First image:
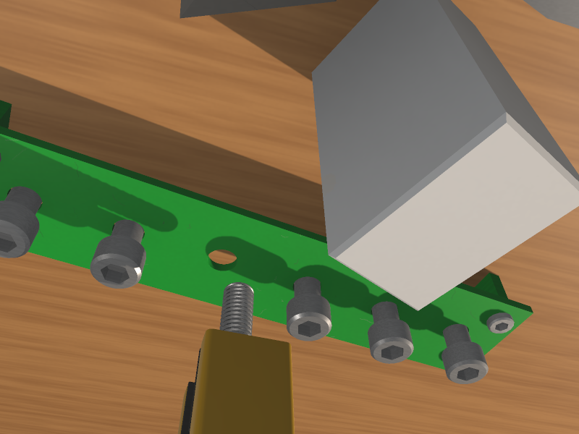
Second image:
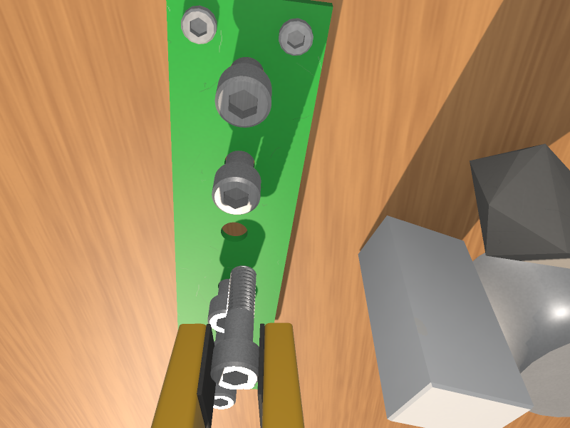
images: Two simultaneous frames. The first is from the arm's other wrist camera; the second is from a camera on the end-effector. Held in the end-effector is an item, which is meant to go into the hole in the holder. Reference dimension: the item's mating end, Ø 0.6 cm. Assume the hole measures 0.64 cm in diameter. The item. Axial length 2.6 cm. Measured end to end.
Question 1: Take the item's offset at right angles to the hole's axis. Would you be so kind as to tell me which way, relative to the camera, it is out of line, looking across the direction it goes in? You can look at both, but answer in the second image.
Away from the camera
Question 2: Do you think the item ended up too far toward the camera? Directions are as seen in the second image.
No
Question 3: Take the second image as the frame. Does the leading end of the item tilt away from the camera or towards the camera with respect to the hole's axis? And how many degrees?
0°
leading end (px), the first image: (238, 291)
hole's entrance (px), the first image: (222, 260)
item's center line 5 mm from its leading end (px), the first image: (237, 311)
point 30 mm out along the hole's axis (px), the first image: (207, 386)
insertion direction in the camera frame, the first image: [-0.01, -0.66, 0.76]
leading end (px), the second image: (243, 273)
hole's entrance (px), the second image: (234, 232)
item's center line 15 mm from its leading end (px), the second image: (239, 329)
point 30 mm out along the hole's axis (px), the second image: (222, 341)
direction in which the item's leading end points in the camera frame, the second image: [-0.01, -0.66, 0.76]
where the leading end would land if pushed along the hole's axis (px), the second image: (245, 243)
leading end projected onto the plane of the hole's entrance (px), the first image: (241, 255)
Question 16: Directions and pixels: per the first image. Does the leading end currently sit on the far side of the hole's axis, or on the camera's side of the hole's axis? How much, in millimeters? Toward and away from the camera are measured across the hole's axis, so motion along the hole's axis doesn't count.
camera's side, 1.9 mm
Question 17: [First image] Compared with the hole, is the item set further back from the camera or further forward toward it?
Further forward
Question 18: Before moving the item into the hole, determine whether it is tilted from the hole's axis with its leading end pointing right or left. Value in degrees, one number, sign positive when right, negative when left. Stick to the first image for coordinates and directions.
0
